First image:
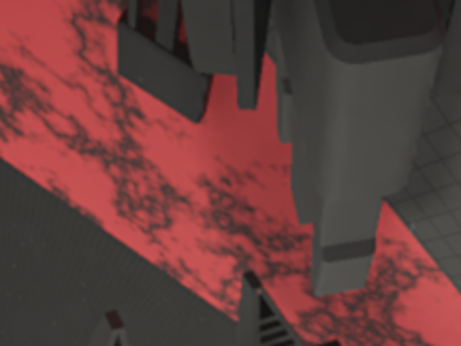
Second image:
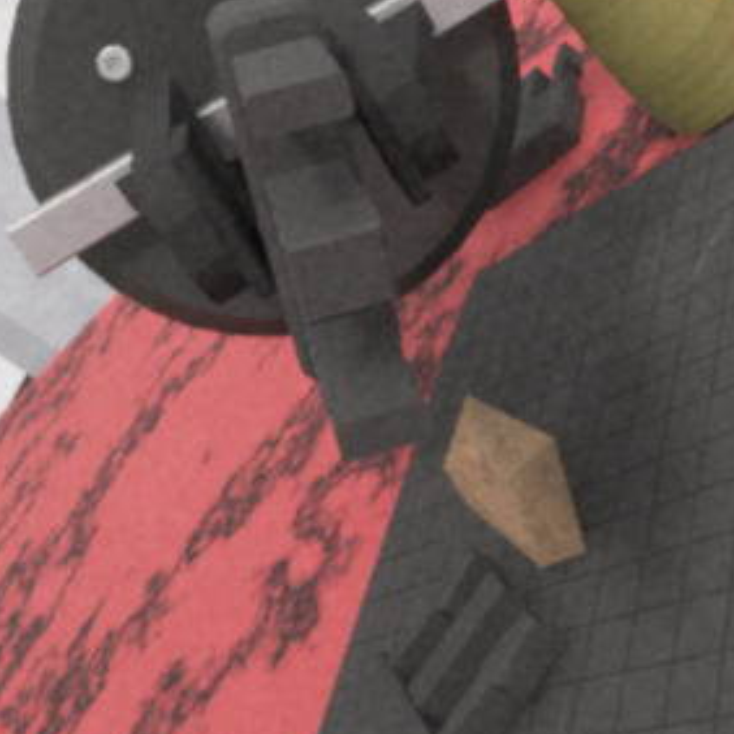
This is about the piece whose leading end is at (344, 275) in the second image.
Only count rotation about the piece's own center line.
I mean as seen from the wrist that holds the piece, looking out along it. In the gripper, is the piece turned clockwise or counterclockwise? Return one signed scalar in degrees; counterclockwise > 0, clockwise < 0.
16.6
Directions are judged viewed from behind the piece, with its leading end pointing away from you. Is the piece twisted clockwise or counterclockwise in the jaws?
Counterclockwise
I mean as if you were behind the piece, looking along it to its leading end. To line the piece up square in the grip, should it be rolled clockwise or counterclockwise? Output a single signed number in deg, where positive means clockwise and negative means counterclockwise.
16.6
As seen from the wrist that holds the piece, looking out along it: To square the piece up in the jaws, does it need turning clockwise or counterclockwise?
Clockwise
